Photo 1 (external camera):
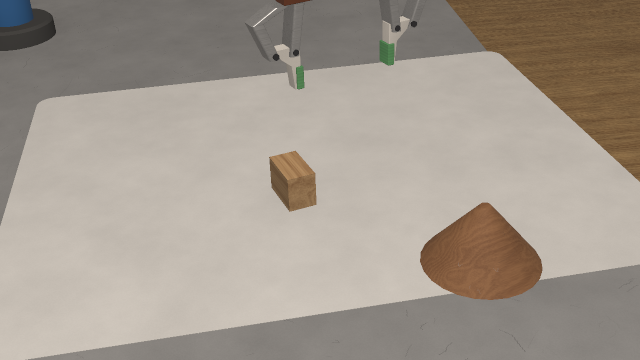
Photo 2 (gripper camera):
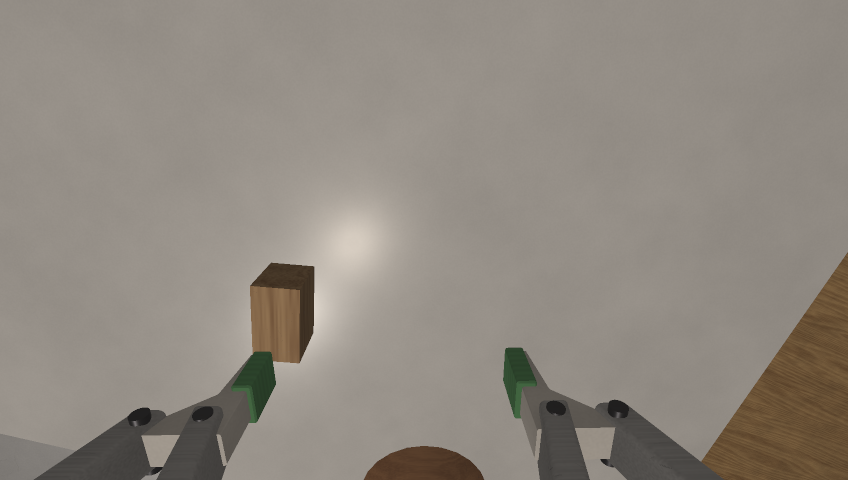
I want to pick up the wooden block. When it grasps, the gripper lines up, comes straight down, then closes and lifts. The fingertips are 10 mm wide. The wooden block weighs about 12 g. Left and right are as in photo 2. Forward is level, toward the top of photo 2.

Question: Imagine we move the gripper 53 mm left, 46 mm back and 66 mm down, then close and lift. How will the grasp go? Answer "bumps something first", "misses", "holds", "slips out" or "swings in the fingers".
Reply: misses

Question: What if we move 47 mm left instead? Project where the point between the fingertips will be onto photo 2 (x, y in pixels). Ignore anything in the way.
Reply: (238, 367)

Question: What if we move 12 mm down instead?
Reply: (391, 343)

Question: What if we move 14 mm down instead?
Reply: (392, 340)
